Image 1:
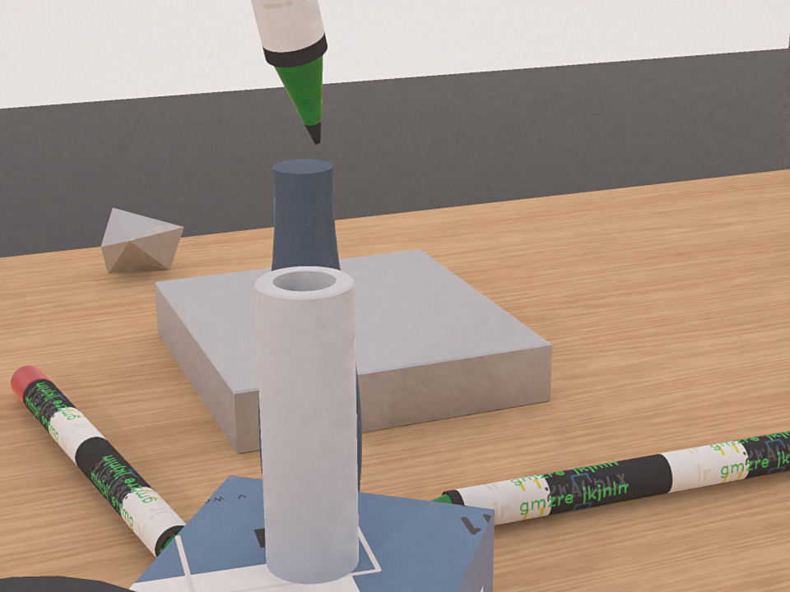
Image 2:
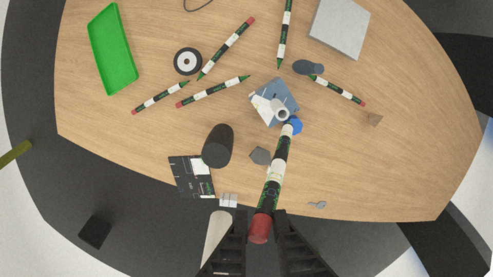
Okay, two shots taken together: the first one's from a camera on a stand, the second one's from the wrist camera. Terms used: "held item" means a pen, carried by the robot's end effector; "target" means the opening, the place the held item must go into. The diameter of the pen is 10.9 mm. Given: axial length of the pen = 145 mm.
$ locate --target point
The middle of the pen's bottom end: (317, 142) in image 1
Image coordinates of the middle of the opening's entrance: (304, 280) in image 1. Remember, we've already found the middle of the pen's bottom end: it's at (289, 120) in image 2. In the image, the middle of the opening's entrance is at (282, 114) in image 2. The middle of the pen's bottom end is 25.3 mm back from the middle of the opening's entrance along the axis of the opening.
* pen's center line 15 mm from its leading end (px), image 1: (300, 67)
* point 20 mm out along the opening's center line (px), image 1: (301, 174)
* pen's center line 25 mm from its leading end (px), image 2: (287, 130)
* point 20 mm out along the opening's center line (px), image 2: (285, 118)
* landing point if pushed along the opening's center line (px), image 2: (285, 114)
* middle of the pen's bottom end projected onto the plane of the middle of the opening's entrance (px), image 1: (320, 277)
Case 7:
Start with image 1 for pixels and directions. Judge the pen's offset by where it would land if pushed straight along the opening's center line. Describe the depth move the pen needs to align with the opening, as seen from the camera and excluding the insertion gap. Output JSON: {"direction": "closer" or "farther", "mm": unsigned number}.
{"direction": "closer", "mm": 1.8}
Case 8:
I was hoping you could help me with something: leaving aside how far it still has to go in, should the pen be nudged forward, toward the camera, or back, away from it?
forward
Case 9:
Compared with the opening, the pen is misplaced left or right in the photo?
Right
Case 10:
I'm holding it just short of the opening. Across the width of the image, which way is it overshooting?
To the right.
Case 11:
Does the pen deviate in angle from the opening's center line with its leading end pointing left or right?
right
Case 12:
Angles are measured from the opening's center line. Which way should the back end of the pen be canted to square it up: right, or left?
It should be canted right.
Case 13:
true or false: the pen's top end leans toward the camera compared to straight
true
